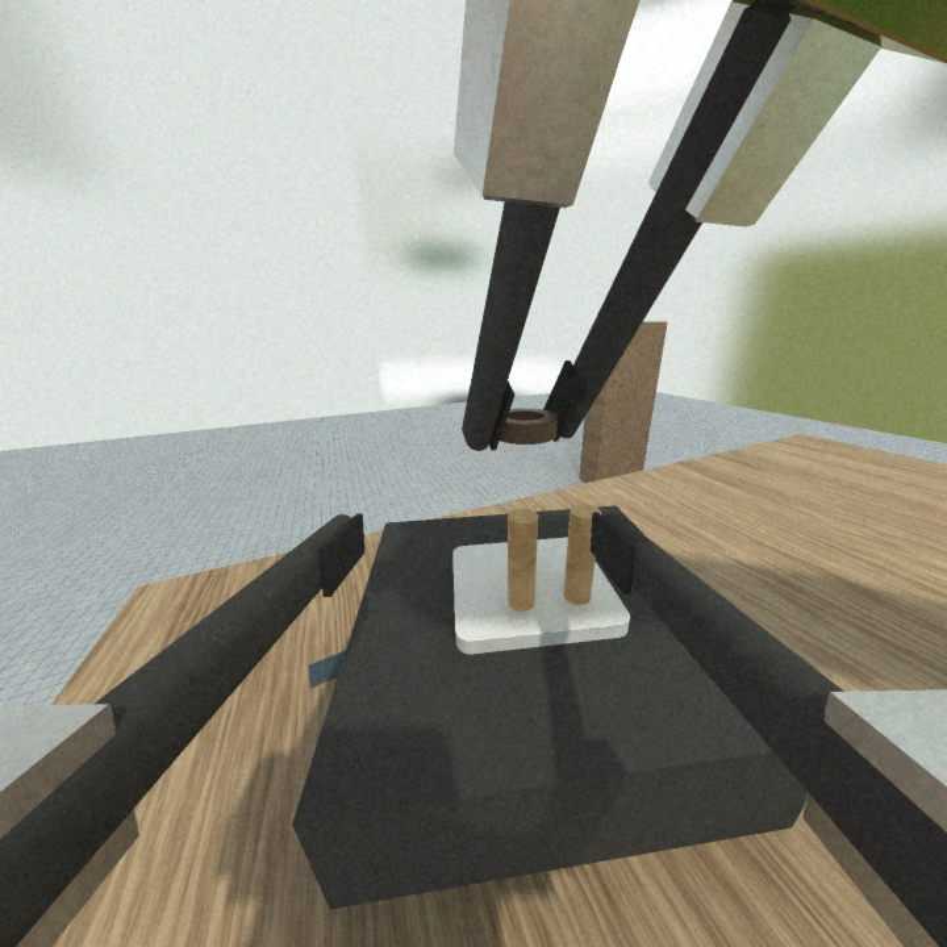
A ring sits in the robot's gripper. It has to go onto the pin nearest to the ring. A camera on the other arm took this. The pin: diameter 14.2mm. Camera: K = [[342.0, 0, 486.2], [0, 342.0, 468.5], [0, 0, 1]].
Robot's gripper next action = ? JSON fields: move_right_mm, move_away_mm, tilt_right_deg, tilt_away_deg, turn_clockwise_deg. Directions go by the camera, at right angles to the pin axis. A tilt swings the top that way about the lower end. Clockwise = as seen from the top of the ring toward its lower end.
{"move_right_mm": 0.3, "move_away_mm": -0.8, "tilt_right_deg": 0, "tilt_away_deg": 0, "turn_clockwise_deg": 0}

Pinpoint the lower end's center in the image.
(524, 434)

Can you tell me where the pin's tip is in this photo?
(523, 515)

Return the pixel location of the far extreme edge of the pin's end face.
(523, 508)

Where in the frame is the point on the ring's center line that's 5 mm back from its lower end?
(524, 423)

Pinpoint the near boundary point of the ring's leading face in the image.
(523, 444)

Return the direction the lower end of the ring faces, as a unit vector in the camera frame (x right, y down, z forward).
[0.02, 0.92, 0.38]

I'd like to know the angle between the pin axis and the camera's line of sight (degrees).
60.0

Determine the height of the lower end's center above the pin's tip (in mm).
39.2

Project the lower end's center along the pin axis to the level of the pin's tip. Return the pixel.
(522, 514)
